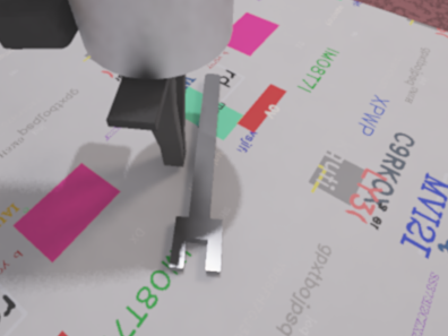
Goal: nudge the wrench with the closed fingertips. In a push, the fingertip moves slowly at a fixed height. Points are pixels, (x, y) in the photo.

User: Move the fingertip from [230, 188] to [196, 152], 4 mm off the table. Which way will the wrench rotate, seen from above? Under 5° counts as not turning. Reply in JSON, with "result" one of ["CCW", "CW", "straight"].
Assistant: {"result": "straight"}
